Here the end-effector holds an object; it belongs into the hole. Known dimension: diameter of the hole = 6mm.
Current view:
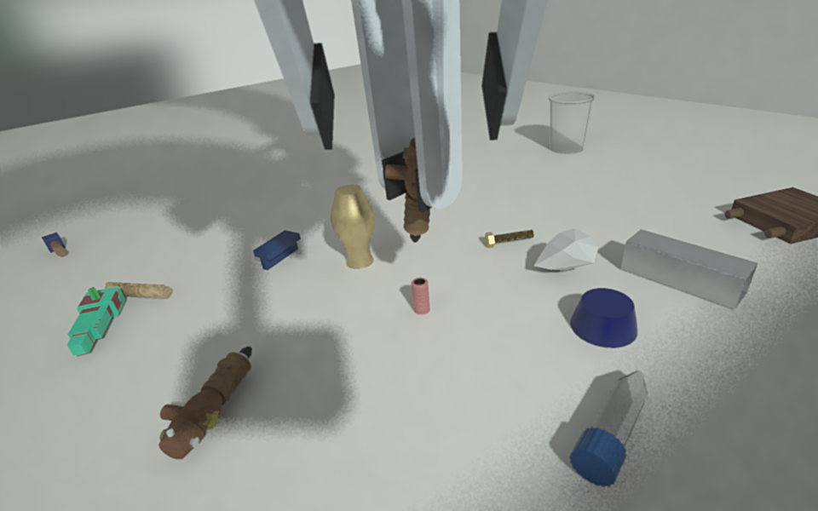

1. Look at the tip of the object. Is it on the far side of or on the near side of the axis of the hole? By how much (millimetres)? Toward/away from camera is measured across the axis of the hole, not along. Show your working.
Leading end at [414, 241], hole at [419, 281]
Gap along the axis ≈ 21.6 mm
Pushed straight in, it lands at [417, 275]
Its miss has a component of 6.7 px to the far side
Scale that way ≈ 1.02 px/mm
Offset = 6.7 / 1.02 = 6.6 mm
Final answer: 6.6 mm to the far side
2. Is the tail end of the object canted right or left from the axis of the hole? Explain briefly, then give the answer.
Leading end at [414, 241]
20 mm back along its center line: [417, 211]
If it were straight, that would be at [411, 206]
The difference has a component of 4.9 px right
At about 2.0 px/mm, that's 4.9 / 2.0 = 2.4 mm
Its tail end leans asin(2.4 / 20) = 7° that way, so its leading end points left
Final answer: Right
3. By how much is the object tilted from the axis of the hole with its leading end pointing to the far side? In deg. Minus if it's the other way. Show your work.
If it were straight, the object would be seen about 61° from end-on
It's seen about 46° from end-on
Its tail end leans 61 - 46 = 15° to the near side, so its leading end points to the far side
Final answer: 15
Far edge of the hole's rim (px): [419, 278]
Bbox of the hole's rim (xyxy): [414, 278, 425, 284]
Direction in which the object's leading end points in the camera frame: [-0.05, 0.70, 0.71]
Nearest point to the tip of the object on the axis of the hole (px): [416, 247]
